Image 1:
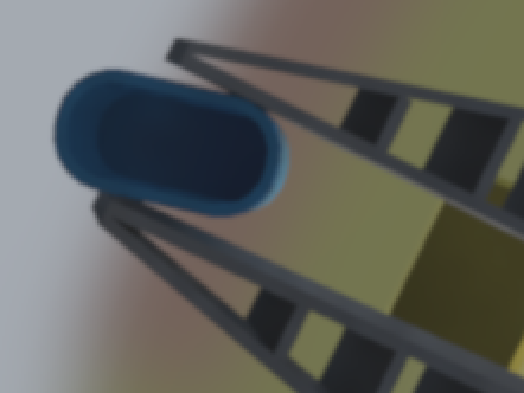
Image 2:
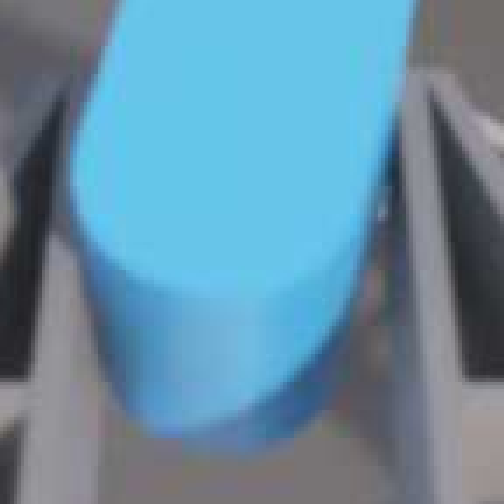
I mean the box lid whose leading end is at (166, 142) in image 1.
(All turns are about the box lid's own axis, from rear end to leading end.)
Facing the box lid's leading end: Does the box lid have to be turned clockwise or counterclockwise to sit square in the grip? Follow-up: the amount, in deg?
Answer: Clockwise, 13.4°
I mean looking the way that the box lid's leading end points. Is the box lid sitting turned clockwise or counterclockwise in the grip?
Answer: Clockwise
